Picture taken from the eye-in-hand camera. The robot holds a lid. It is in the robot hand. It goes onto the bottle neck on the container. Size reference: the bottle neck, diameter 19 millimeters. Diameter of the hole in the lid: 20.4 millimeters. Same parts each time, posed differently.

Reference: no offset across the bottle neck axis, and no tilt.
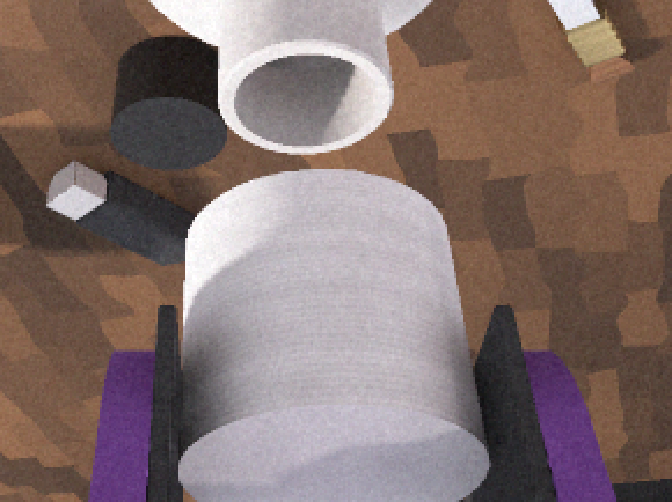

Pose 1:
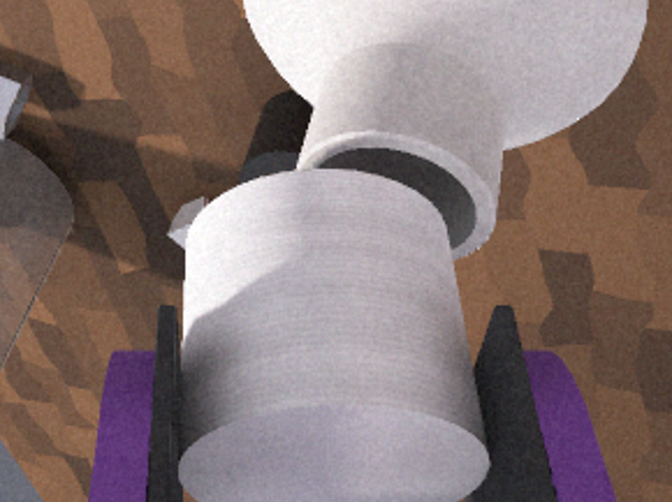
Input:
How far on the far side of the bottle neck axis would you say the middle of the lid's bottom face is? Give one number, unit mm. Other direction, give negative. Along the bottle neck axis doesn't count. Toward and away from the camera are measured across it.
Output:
+4
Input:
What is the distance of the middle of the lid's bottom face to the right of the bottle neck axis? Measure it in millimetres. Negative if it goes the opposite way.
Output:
-6
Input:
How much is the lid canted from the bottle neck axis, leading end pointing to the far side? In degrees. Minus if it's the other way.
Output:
-2
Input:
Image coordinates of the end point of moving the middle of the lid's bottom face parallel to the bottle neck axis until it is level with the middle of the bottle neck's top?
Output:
(324, 214)
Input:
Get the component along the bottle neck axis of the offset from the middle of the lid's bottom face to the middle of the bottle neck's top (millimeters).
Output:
4 mm

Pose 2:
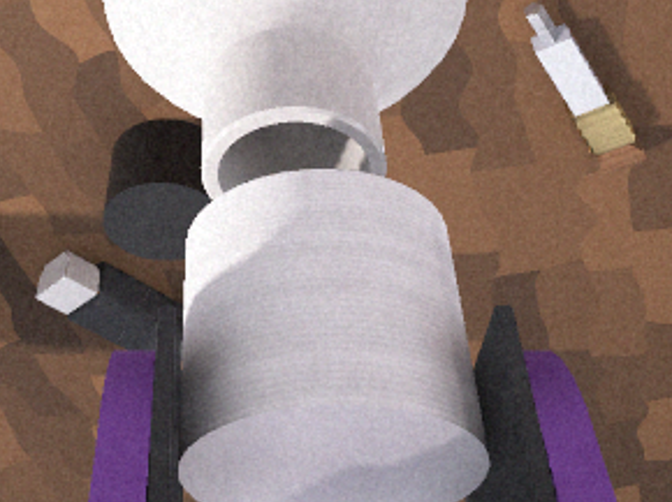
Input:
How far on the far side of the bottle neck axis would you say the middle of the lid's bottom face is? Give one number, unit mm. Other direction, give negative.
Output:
0
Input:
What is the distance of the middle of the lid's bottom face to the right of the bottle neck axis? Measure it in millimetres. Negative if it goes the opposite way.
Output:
+2
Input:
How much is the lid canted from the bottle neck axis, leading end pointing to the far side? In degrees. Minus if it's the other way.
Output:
-5
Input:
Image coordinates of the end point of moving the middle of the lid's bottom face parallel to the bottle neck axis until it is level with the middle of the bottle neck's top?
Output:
(311, 173)
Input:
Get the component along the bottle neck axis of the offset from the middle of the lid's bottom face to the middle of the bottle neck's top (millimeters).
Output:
9 mm

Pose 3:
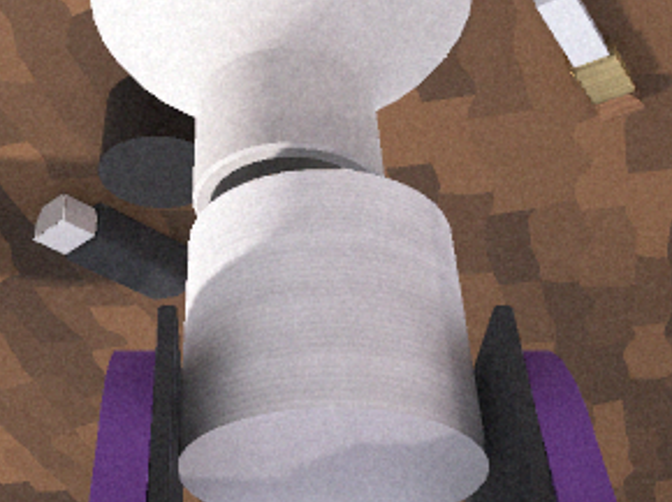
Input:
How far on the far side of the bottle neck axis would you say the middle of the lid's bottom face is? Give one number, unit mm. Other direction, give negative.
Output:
0
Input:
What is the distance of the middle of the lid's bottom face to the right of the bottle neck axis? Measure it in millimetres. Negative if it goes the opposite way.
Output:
+3
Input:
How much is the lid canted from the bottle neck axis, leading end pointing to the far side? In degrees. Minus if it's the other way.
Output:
-1
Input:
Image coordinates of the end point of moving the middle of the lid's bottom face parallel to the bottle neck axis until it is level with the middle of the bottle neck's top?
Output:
(316, 204)
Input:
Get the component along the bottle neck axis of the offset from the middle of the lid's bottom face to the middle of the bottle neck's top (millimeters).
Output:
4 mm

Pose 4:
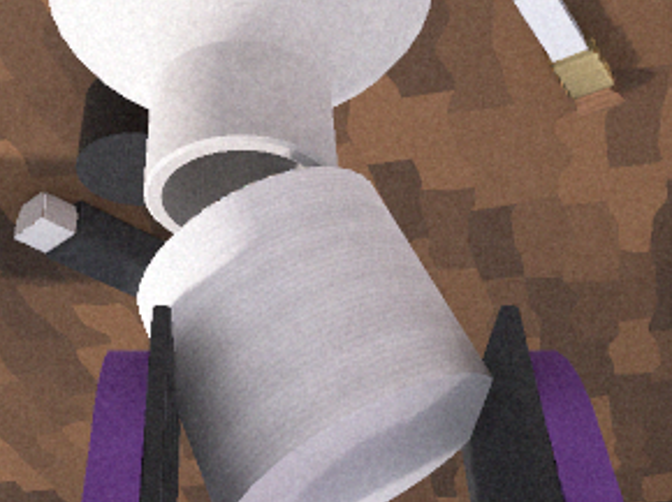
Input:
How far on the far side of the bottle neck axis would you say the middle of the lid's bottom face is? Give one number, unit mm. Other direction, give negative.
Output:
+2
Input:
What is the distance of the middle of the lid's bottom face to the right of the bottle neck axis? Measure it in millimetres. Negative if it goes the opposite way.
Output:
+2
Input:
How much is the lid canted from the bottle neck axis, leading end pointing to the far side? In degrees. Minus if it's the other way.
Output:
-1
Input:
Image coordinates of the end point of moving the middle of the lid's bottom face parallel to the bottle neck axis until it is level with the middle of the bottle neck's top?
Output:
(259, 207)
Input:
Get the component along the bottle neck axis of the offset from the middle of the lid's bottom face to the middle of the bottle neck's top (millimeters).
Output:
5 mm

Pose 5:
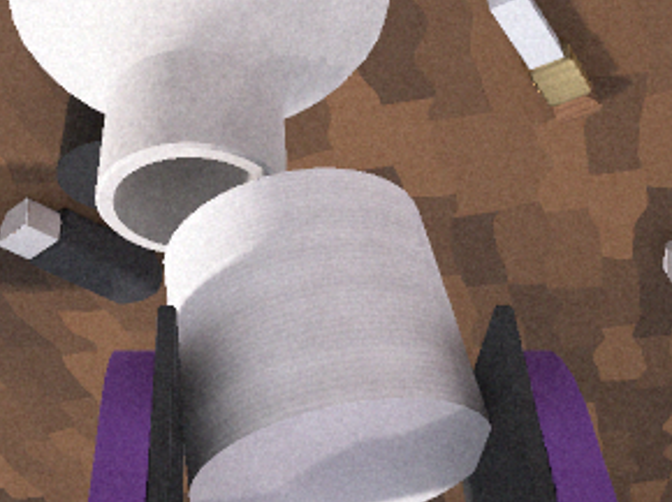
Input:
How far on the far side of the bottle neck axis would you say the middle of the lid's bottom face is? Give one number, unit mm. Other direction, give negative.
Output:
0
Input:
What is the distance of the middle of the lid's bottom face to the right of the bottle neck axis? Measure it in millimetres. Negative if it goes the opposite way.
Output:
+10
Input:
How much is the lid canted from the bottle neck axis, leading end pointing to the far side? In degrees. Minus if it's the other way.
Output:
0
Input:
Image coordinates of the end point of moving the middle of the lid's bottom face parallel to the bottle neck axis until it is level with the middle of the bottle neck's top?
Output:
(290, 203)
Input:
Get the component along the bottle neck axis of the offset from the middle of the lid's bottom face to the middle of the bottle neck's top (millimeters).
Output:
5 mm

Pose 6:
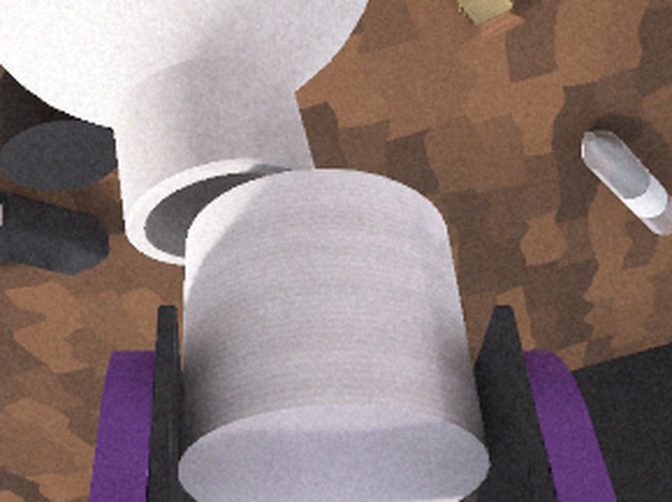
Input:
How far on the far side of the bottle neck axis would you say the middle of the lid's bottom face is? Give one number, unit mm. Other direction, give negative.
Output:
+2
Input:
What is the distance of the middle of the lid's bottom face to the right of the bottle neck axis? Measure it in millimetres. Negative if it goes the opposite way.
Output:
+8
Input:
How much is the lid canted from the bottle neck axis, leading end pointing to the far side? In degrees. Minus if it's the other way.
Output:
+6
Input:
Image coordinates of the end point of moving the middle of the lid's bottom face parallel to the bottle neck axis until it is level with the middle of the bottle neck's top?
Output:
(307, 211)
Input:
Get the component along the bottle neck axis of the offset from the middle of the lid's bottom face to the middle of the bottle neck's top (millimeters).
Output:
3 mm

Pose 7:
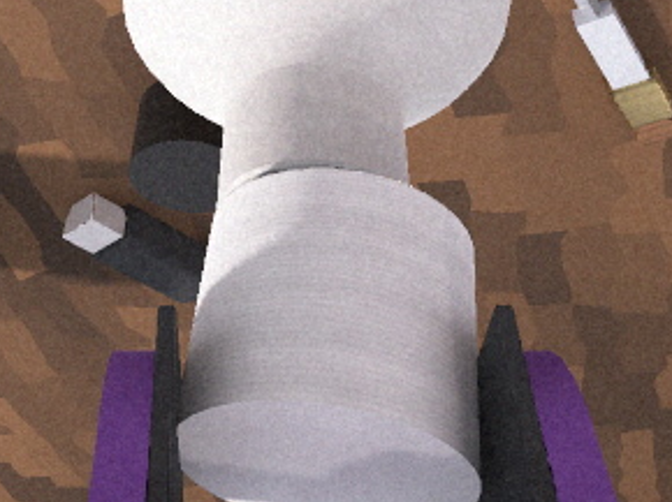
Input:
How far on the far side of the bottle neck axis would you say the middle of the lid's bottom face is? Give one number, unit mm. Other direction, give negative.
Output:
0
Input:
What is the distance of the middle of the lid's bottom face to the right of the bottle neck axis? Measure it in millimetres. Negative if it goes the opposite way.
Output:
+3
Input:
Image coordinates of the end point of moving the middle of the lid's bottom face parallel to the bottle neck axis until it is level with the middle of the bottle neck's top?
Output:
(339, 218)
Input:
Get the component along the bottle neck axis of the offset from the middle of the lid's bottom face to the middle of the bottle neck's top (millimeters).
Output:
3 mm
